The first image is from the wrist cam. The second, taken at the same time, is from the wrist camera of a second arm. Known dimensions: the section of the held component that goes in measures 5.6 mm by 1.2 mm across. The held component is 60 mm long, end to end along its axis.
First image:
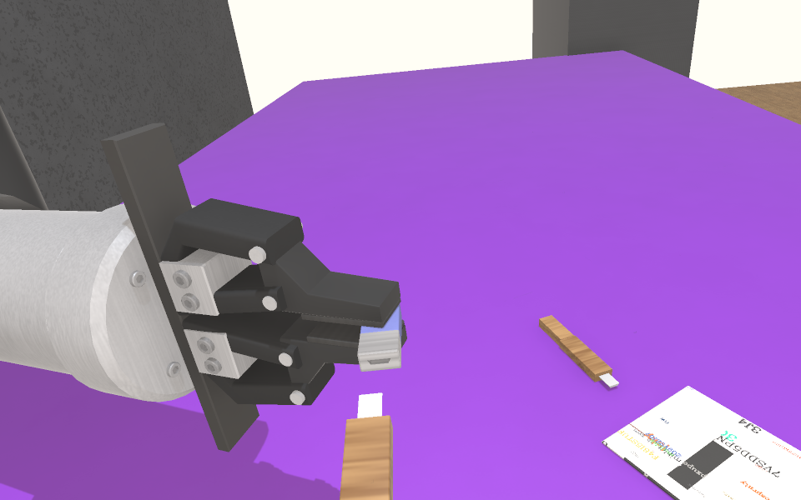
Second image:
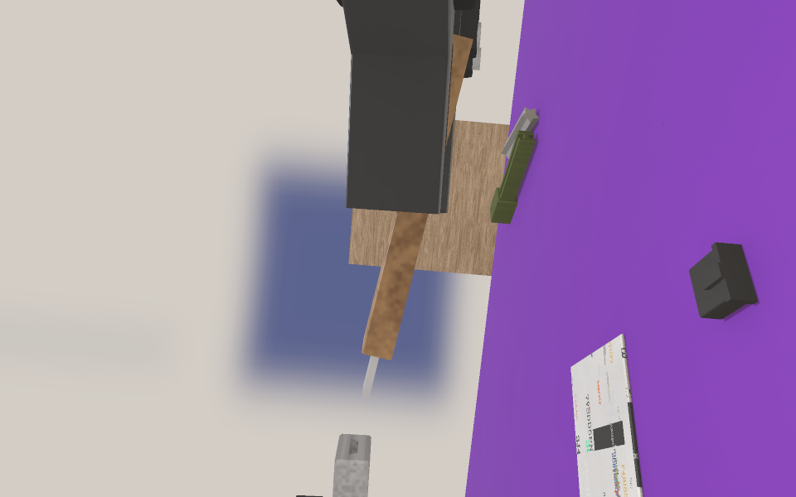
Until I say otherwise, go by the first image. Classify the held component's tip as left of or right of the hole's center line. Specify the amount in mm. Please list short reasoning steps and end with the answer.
Tip at (371,395), hole at (379,361)
Gap along the axis ≈ 10.6 mm
Pushed straight in, it lands at (373,367)
Its miss has a component of 5.3 px left
Scale that way ≈ 3.94 px/mm
Offset = 5.3 / 3.94 = 1.3 mm
Answer: left, 1.3 mm

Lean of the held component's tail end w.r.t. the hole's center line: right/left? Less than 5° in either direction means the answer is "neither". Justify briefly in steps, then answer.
Tip at (371,395)
20 mm back along its center line: (367,473)
If it were straight, that would be at (365,462)
The difference has a component of 3.5 px right
At about 4.91 px/mm, that's 3.5 / 4.91 = 0.7 mm
Its tail end leans asin(0.7 / 20) = 2° that way, so its tip points left
Answer: neither

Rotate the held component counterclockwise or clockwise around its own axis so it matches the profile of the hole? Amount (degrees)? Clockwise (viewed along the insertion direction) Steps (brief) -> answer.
Across its tip, its midline runs from (359,396) to (382,394)
Matched to the hole, that would run from (359,396) to (382,394)
So it's rolled about 0°
Answer: 0°

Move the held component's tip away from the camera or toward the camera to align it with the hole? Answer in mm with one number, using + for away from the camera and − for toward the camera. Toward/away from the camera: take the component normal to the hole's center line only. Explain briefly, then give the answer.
The first image: tip at (371,395), hole at (379,361)
The second image: tip at (365,392), hole at (354,446)
Let g be the gap along the axis, d the offset away from the first image's camera, and s the offset to the right in the first image
s ≈ -1.3 mm
In the first image it looks 7.9 mm out along the axis: 0.61 g + 0.79 d + 0.01 s = 7.9
In the second image it looks 8.8 mm out along the axis: 0.9 g - 0.1 d + 0.42 s = 8.8
Solving: g = 10.6 mm, d = 1.8 mm
Answer: -1.8

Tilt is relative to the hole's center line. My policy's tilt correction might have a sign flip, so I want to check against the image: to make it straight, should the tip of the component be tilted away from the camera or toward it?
The tip should be tilted away from the camera.

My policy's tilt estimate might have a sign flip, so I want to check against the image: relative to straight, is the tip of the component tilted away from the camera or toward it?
The tip is tilted toward the camera.
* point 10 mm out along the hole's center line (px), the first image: (377,388)
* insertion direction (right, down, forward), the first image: [0.01, -0.43, 0.90]
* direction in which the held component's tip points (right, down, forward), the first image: [-0.01, -0.58, 0.81]
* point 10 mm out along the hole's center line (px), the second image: (357,391)
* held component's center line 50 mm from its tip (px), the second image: (437,106)
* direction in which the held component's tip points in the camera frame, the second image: [-0.24, 0.97, 0.08]
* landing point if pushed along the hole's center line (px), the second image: (362,451)
